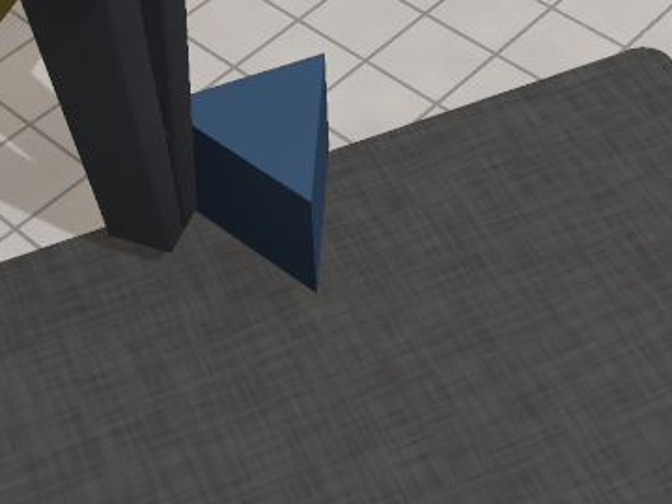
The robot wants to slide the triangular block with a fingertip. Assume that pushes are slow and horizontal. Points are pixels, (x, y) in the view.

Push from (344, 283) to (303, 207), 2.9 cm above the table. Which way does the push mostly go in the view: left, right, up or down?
up

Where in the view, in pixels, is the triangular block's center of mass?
(269, 165)

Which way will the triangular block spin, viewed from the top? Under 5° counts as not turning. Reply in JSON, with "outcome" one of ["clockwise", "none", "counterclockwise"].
{"outcome": "none"}
